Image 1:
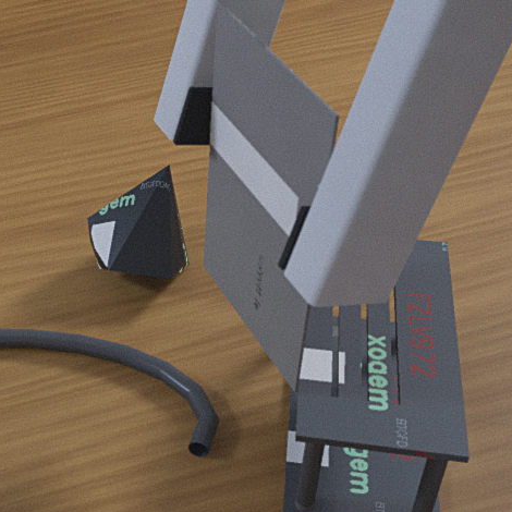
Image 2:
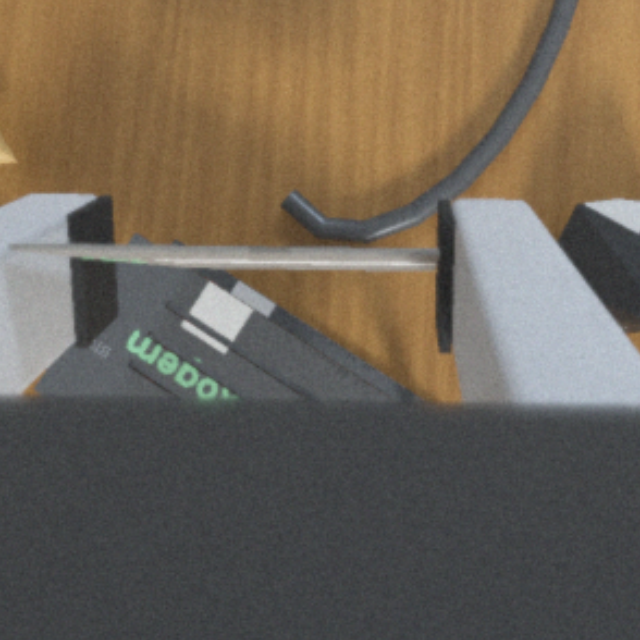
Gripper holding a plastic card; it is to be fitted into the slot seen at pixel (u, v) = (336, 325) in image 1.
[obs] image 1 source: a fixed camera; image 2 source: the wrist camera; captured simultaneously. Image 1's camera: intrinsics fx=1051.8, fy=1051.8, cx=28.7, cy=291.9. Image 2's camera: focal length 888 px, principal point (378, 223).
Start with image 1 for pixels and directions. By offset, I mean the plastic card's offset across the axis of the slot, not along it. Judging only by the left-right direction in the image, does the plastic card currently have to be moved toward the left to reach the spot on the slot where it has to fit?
No
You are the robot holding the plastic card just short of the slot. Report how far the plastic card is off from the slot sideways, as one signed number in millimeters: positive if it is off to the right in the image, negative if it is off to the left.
-23.8 mm
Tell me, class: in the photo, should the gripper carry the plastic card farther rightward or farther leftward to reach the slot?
It should carry it farther rightward.
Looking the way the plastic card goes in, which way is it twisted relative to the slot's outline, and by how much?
Counterclockwise, 32°
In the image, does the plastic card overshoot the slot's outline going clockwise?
No.
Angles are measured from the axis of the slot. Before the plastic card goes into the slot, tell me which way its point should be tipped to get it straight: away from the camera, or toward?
Toward
